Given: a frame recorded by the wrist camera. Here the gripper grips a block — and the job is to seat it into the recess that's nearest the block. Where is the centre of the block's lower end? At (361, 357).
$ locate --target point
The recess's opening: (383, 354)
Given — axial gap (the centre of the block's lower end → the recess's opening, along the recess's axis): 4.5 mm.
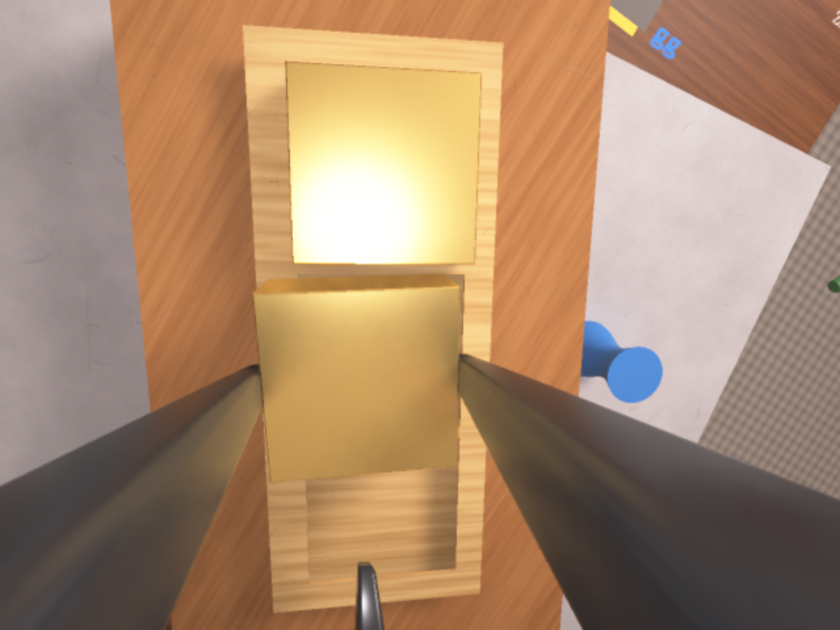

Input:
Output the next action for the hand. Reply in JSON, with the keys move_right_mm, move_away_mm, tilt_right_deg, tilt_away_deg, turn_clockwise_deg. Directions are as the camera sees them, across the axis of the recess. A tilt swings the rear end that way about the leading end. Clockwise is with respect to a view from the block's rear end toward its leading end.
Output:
{"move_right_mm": 7.2, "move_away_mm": 1.3, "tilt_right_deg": 0, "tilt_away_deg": -2, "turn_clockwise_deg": 2}
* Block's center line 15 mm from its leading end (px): (362, 374)
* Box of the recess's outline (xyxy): [298, 274, 464, 433]
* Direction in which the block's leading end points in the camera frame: [-0.14, -0.23, 0.96]
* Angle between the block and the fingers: 2°
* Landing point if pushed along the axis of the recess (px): (361, 354)
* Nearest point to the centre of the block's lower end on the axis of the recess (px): (384, 358)
